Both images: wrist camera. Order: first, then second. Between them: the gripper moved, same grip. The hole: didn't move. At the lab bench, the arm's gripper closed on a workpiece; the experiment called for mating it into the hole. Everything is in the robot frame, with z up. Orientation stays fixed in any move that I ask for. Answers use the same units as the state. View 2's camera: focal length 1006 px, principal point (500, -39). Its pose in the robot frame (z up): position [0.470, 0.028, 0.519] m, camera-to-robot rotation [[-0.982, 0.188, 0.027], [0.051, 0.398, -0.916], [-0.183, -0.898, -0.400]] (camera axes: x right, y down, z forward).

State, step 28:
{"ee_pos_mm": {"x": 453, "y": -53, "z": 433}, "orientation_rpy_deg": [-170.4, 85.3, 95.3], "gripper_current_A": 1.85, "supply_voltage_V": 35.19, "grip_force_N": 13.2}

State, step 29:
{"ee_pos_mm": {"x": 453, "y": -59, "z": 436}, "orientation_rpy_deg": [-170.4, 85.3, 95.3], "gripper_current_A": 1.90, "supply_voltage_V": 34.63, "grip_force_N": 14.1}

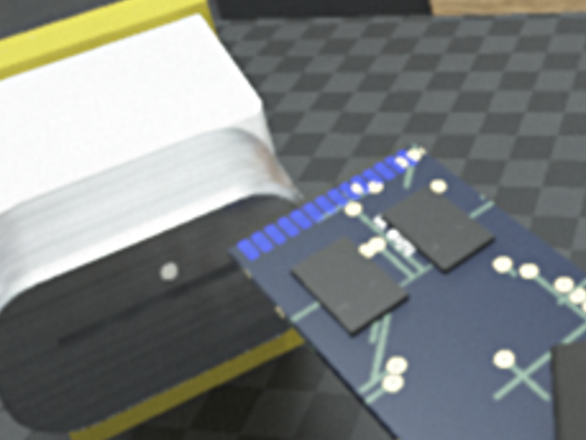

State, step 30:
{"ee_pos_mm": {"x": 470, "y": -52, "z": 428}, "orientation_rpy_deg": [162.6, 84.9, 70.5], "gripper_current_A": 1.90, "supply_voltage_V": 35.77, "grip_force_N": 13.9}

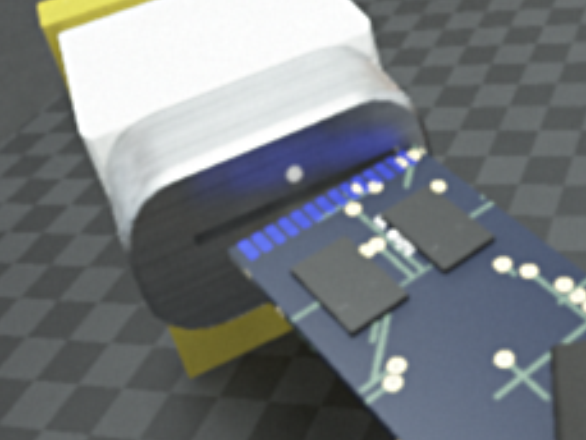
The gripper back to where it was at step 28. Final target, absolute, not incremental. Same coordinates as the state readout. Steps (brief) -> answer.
Now at {"x": 470, "y": -52, "z": 428}
Move by {"x": -17, "y": -1, "z": 5}
x: 470 - 17 = 453
y: -52 - 1 = -53
z: 428 + 5 = 433
Answer: {"x": 453, "y": -53, "z": 433}
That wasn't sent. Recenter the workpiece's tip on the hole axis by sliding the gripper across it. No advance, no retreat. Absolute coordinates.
{"x": 473, "y": -51, "z": 428}
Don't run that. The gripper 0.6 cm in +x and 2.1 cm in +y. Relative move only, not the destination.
{"x": 6, "y": 21, "z": 0}
